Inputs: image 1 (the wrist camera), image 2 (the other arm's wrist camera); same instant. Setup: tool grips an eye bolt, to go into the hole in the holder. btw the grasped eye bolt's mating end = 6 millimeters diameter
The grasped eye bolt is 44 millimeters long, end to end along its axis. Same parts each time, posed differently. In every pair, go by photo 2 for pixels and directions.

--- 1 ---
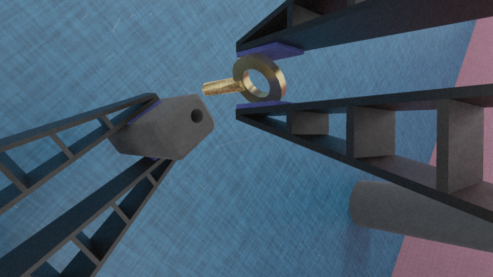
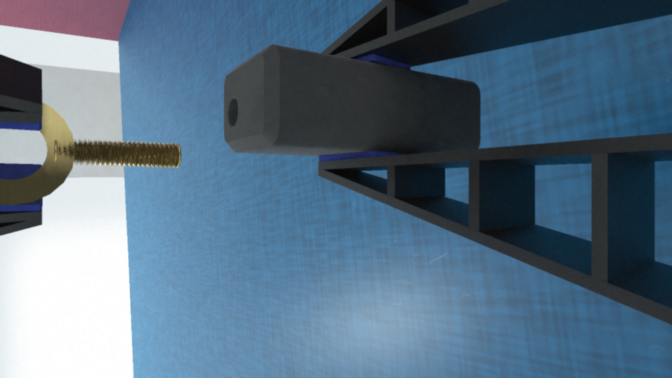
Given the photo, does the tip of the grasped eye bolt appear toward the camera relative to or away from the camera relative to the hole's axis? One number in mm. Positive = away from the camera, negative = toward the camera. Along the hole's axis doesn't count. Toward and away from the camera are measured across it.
3
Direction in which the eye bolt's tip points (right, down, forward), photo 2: [0.84, 0.00, 0.54]

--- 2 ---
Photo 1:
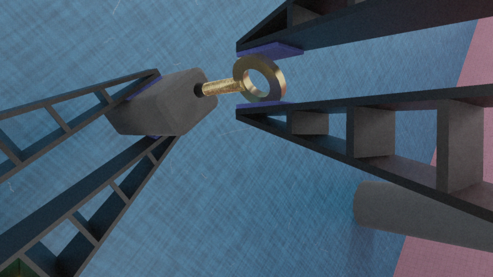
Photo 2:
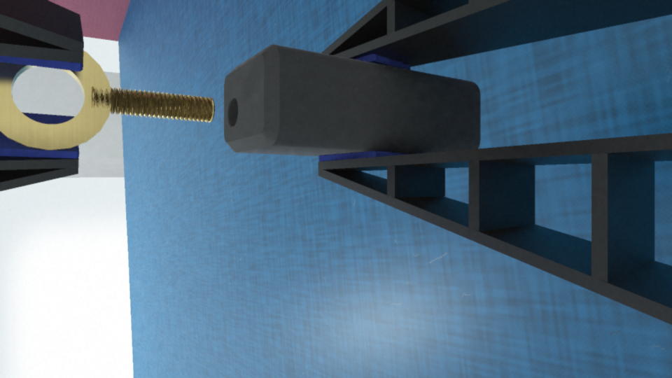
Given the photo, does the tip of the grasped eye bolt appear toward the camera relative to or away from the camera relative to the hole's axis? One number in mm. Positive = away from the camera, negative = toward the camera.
0
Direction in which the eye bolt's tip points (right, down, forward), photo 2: [0.84, 0.00, 0.54]
